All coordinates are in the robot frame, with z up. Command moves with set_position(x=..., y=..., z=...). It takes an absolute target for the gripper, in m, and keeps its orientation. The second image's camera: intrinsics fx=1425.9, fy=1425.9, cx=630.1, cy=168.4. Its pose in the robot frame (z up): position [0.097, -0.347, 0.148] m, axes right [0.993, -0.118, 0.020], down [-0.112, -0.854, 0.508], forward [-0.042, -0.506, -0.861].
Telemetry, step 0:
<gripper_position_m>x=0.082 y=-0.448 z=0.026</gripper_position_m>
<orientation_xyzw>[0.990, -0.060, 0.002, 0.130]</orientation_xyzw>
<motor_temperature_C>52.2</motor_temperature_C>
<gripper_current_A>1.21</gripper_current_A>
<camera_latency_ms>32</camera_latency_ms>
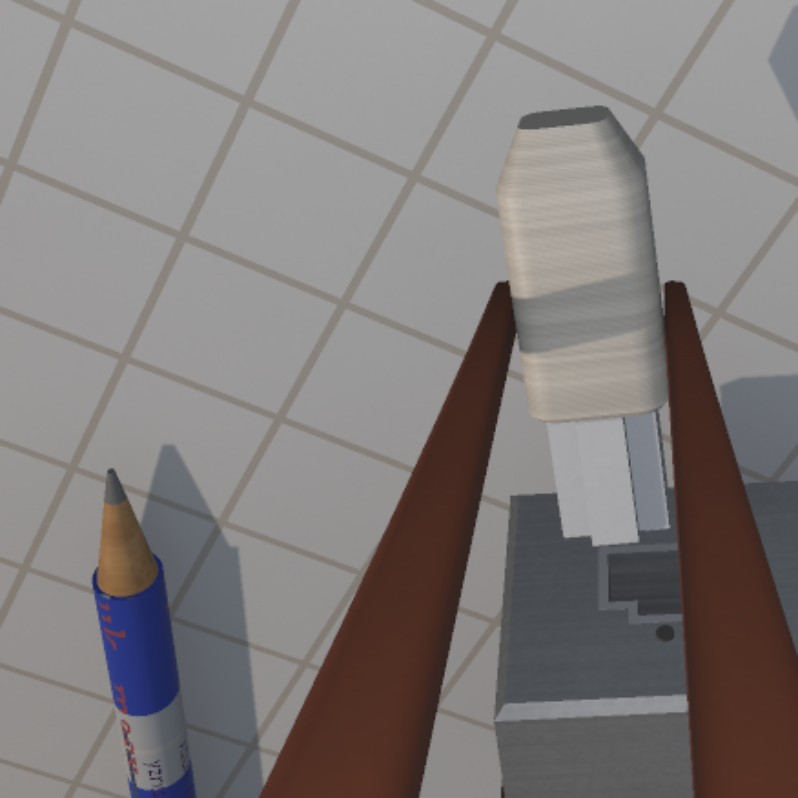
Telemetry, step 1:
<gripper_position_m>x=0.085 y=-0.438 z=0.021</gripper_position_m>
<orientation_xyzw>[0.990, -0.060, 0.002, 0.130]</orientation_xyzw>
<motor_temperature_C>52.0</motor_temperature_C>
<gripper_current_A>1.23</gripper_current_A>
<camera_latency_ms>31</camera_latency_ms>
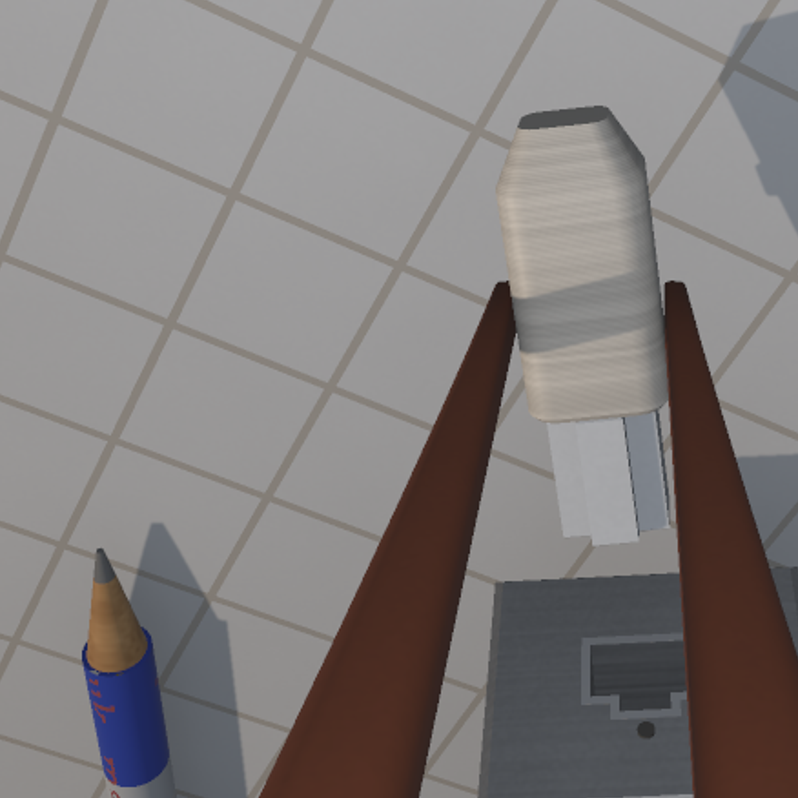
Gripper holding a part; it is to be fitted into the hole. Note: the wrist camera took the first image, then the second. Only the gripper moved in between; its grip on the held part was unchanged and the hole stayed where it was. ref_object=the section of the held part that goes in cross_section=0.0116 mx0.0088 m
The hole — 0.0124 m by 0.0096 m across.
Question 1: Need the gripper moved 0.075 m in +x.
set_position(x=0.160, y=-0.438, z=0.021)
